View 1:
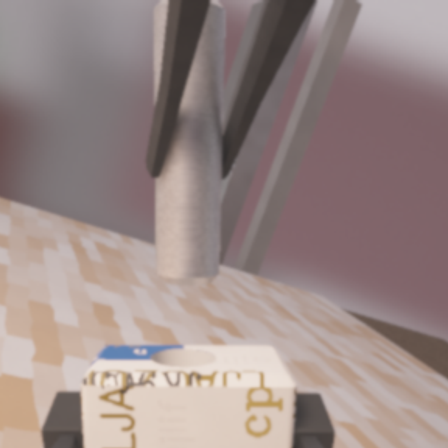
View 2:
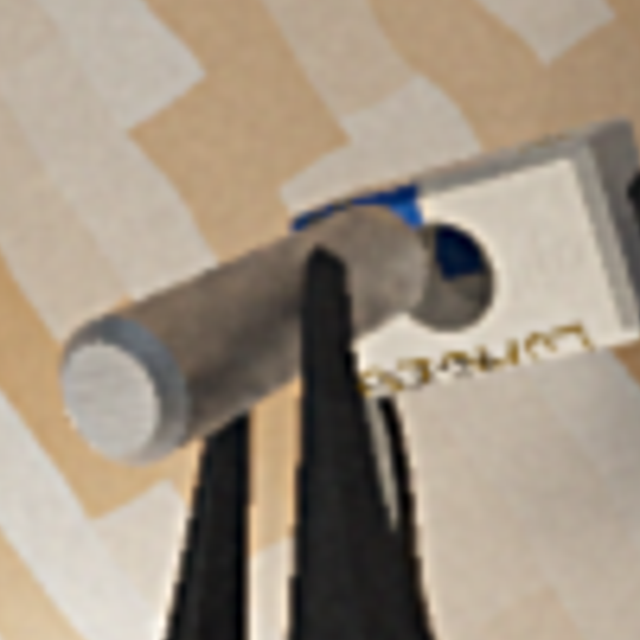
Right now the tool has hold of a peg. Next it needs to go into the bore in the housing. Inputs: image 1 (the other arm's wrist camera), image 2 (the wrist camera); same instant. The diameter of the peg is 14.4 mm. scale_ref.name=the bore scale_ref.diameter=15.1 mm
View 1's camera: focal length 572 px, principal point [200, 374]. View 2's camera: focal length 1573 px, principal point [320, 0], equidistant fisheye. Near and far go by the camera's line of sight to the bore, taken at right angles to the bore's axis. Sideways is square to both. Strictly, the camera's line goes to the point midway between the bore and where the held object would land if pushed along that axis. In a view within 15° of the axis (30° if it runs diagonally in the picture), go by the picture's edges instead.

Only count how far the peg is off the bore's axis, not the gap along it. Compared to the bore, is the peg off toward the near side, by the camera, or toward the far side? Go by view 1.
Toward the far side, 6.3 mm.
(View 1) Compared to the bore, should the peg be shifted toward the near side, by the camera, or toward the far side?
Toward the near side, 6.3 mm.
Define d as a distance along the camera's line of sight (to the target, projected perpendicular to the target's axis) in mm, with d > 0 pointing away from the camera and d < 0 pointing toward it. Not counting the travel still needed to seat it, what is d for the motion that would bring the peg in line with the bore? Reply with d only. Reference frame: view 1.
-6.3
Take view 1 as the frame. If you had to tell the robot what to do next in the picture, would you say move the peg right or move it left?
I'd say move it left.
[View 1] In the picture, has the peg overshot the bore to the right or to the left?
It has overshot to the right.
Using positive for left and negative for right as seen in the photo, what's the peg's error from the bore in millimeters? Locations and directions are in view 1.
-0.9 mm
